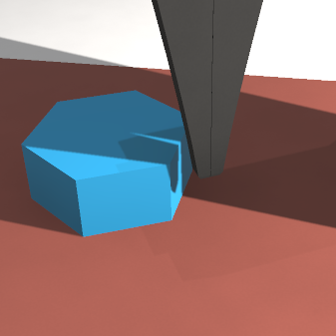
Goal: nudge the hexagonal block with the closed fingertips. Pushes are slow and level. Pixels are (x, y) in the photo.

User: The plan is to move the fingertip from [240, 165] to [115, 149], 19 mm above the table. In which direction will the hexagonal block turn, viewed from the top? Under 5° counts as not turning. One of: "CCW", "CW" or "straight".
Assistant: straight
